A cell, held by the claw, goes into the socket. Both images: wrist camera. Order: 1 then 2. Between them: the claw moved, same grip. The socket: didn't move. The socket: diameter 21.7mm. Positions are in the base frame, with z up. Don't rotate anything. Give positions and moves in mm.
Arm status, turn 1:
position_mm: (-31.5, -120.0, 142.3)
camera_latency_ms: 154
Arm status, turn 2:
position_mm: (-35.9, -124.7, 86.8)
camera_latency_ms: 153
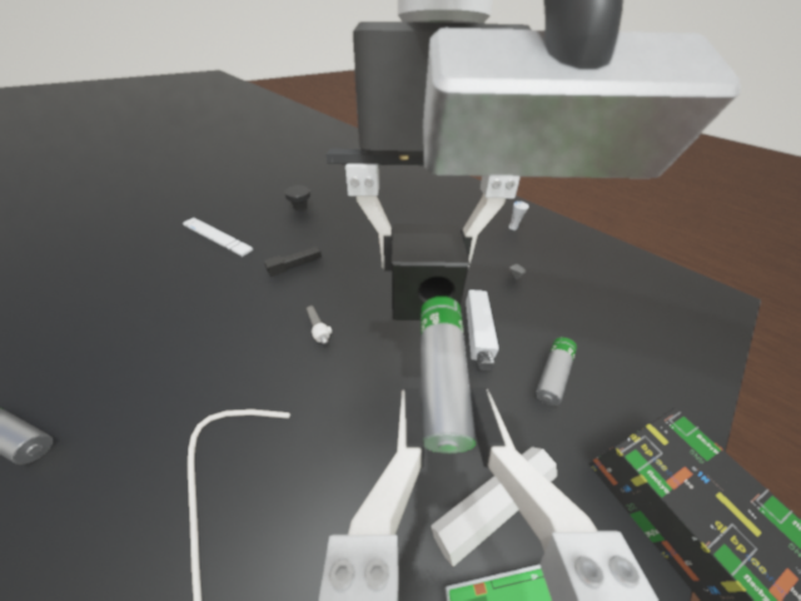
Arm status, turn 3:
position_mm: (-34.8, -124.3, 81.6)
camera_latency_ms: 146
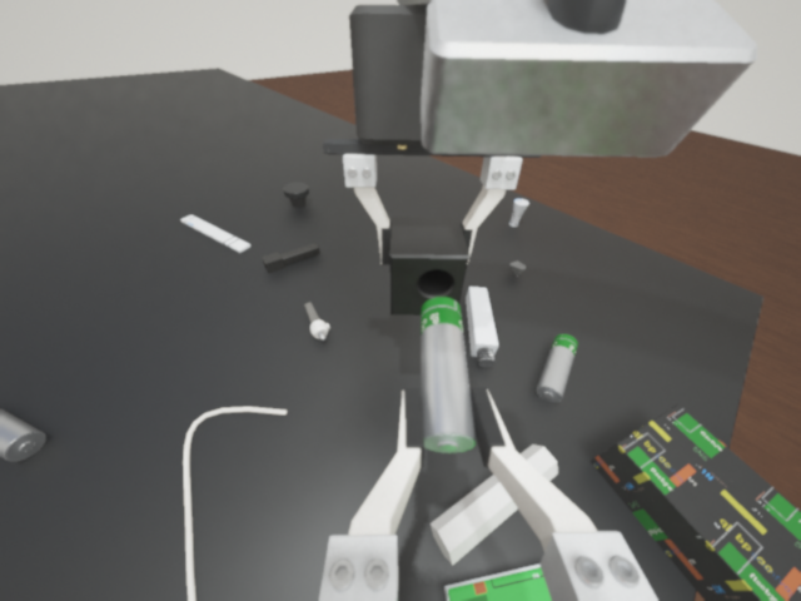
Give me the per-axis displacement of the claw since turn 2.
(1.1, 0.4, -5.2)
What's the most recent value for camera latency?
146 ms
